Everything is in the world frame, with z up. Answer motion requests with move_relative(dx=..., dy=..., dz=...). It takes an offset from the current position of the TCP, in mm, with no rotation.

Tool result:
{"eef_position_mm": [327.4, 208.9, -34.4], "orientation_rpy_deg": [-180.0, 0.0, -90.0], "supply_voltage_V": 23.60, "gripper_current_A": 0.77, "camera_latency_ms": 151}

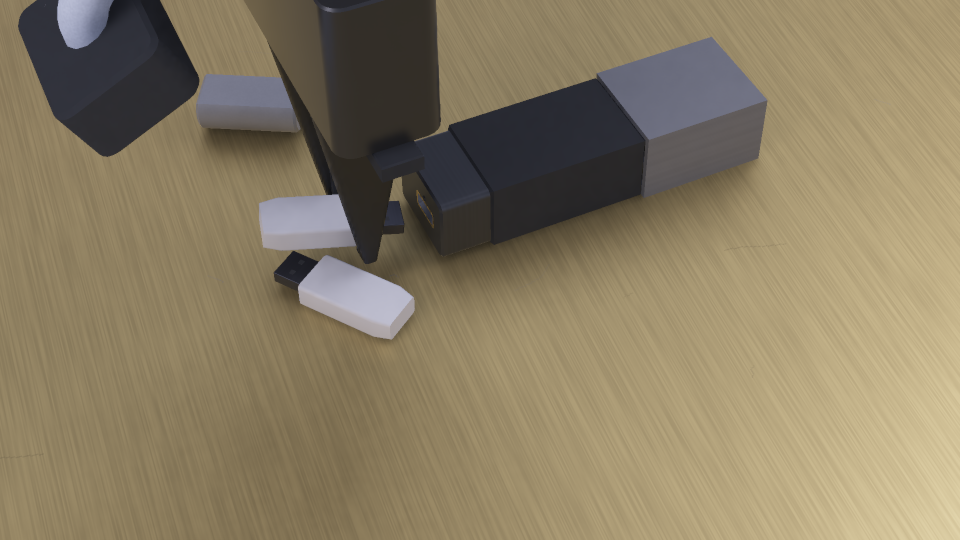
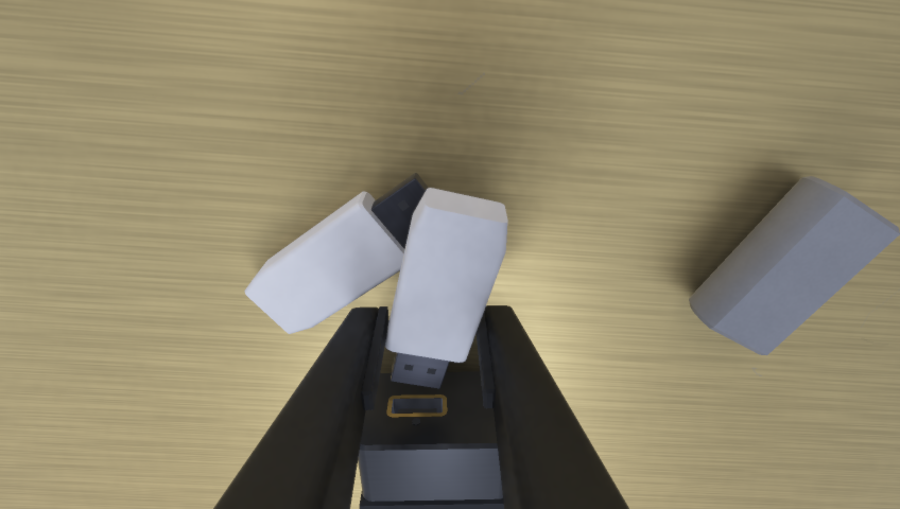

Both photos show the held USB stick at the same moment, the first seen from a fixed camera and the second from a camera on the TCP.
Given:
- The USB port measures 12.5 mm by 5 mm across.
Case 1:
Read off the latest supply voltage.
23.60 V
